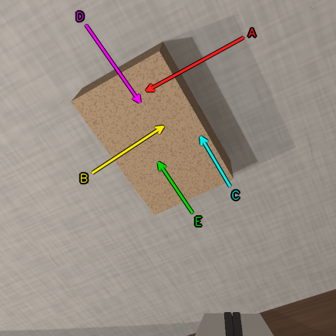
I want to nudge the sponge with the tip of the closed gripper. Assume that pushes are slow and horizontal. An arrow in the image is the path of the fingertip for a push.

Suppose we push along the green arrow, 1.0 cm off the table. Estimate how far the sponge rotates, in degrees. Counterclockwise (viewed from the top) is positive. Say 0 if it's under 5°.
-19
